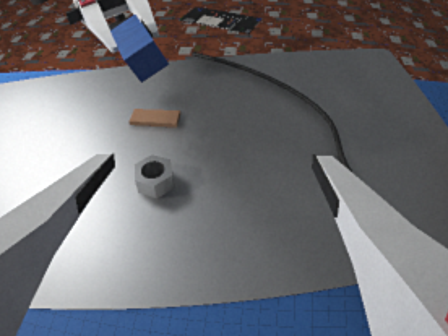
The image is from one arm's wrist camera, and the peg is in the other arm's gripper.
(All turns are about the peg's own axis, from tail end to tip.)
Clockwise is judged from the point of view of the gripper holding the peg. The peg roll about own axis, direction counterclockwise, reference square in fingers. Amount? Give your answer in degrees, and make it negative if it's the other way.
-16
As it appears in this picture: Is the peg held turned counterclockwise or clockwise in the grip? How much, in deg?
Counterclockwise, 16°
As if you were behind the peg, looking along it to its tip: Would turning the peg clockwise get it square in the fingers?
No
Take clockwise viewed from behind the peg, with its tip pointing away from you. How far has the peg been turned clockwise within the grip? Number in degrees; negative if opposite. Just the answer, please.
16
